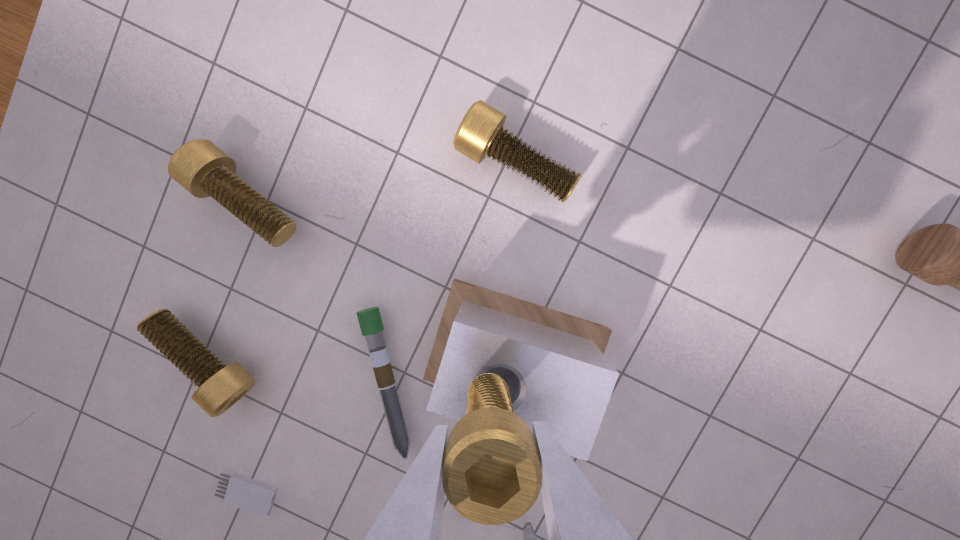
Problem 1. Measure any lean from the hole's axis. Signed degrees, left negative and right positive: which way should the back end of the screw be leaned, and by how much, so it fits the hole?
-2°

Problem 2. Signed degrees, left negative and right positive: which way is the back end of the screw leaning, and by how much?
+2°

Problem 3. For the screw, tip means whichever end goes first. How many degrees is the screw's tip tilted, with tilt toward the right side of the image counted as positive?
-2°

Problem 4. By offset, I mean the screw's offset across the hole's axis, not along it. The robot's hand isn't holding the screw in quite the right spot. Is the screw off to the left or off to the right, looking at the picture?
It's off to the left.

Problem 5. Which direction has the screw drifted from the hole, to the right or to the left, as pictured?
It has drifted to the left.

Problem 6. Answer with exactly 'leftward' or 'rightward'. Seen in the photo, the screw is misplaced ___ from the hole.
leftward
